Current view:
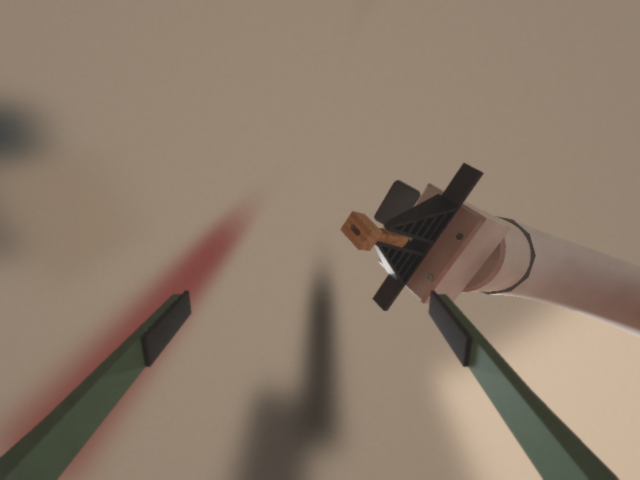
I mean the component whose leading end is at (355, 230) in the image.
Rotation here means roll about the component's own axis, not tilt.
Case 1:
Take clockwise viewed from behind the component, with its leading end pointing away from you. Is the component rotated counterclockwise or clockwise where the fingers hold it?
counterclockwise

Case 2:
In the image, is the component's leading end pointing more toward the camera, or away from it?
toward

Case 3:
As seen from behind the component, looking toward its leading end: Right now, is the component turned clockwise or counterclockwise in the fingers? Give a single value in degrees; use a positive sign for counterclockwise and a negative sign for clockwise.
5
